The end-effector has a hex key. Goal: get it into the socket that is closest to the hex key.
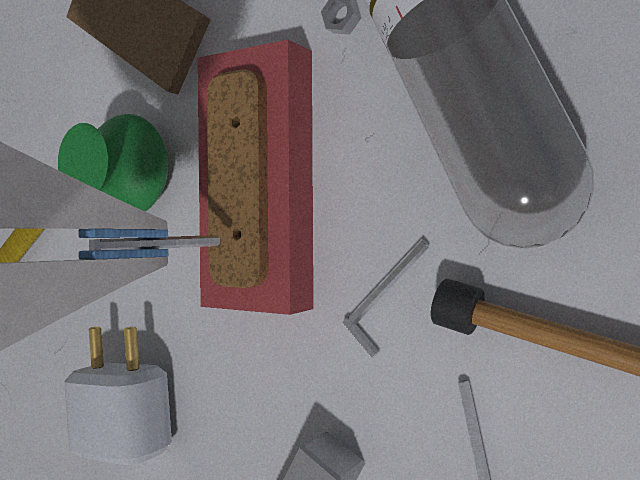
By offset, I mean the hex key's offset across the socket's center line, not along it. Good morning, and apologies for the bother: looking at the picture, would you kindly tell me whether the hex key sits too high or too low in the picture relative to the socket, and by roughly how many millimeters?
Too low, by 1.6 mm
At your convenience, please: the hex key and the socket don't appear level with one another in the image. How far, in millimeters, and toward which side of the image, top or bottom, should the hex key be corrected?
Toward the top, 1.6 mm
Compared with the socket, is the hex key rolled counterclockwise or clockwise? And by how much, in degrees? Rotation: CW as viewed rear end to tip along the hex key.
Hard to tell from this view: probably between 17° clockwise and 11° counterclockwise. I'd look again from closer, or from another side.
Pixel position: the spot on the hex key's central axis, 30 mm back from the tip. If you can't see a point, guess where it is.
[111, 244]
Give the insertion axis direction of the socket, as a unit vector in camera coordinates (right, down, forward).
[0.51, -0.03, 0.86]
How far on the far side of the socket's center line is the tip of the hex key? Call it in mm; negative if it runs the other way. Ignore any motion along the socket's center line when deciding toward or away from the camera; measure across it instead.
+0.2
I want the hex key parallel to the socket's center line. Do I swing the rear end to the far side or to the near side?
Near side
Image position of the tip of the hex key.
[218, 240]
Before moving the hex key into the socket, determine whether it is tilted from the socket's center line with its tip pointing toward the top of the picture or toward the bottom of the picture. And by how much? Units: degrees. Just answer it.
0°
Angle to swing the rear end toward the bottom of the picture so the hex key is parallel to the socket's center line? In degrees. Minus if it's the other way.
0
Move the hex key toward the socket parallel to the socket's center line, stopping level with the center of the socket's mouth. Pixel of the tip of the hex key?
[235, 239]
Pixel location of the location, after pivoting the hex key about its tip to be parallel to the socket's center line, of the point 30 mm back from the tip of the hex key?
[135, 243]
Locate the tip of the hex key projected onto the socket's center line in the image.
[218, 234]
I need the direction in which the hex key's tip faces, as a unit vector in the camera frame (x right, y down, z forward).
[0.79, -0.04, 0.61]
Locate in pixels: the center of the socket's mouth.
[236, 234]
